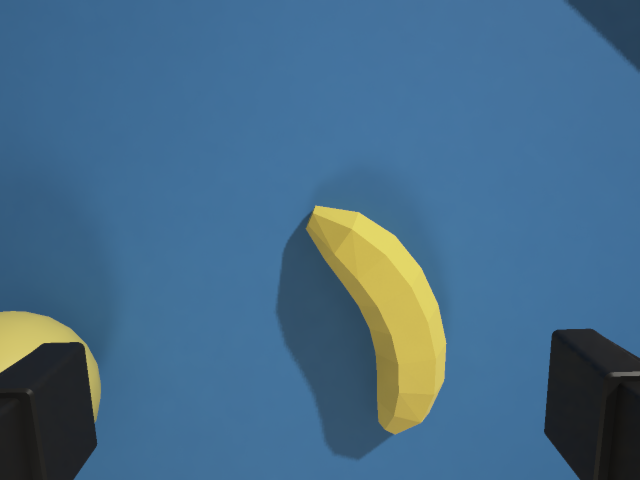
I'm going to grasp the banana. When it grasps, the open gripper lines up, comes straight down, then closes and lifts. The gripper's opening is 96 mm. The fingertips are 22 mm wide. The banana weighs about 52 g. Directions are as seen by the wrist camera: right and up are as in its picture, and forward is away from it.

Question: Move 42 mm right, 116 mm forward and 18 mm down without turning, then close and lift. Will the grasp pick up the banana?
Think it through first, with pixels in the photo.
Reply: Open fingertips: (306, 354) and (522, 348)
Their height above the table: 11 mm
Way in: clear.
The fingers overlap it by 16 mm from their tips.
Width at the pads: 32 mm
Once gripped, the pads press on it about 5° from head-on.
Weight: about 52 g
Center of mass: (391, 319), 16 mm horizontally from the middle of where it's gripped
The pads can hold that.
Answer: Yes

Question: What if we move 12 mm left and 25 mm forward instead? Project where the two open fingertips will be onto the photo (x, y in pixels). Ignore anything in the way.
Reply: (88, 366) and (457, 356)

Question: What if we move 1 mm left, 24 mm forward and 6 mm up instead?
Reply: (131, 344) and (501, 334)

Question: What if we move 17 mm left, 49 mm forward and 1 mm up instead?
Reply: (110, 343) and (420, 335)

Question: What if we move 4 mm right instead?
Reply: (112, 395) and (566, 383)

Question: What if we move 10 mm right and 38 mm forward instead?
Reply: (188, 354) and (522, 345)
